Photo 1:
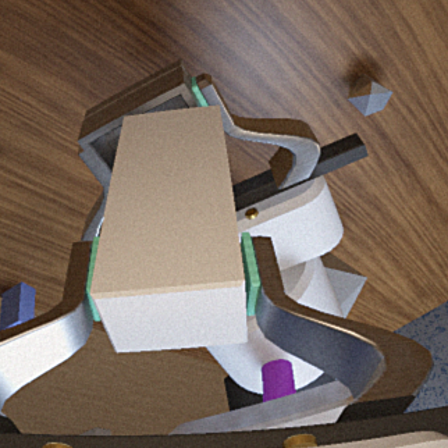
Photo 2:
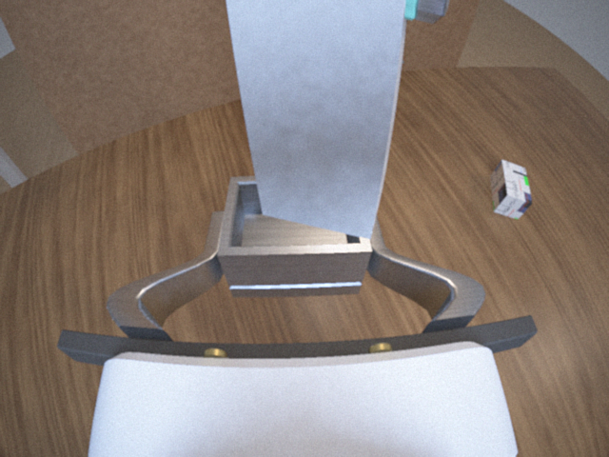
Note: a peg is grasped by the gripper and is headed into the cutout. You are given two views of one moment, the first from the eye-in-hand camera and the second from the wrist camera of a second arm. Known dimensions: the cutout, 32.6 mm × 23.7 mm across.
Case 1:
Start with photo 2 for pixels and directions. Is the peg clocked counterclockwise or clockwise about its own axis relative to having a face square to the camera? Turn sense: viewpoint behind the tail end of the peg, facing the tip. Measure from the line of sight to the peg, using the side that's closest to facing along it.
Clockwise
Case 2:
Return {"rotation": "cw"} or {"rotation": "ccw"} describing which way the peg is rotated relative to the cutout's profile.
{"rotation": "cw"}
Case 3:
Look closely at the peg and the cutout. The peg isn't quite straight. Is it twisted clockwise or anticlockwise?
clockwise
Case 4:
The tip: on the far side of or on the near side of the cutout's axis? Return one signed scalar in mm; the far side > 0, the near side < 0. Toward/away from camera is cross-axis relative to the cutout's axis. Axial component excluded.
1.5
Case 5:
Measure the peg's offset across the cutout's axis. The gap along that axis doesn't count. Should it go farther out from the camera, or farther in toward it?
Farther in toward the camera, 1.5 mm.
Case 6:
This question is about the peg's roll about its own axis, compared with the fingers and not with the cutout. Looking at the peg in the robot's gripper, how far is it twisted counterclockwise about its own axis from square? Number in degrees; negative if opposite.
7
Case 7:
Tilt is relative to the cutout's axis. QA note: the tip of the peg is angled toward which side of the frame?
Right
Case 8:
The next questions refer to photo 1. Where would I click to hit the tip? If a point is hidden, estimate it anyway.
[176, 136]
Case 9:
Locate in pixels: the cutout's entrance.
[152, 148]
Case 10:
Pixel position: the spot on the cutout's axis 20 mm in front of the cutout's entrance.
[152, 183]
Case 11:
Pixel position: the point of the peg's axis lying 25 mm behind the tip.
[175, 183]
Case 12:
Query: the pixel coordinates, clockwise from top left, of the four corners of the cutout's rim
[89, 143], [180, 95], [215, 153], [129, 194]
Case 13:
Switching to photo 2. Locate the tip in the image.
[325, 202]
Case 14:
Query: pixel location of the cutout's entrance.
[293, 209]
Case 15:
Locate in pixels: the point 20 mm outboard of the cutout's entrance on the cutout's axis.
[292, 150]
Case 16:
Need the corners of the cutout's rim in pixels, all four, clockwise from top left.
[239, 183], [346, 180], [358, 242], [230, 245]
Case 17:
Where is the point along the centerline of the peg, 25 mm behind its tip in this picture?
[326, 122]
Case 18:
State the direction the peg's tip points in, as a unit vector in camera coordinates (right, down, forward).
[0.04, 0.64, 0.77]
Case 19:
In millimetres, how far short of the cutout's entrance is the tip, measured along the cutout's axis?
1.8 mm
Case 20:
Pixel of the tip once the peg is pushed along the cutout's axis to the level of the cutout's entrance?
[325, 206]
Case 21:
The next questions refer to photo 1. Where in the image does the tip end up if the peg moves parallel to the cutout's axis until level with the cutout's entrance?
[175, 134]
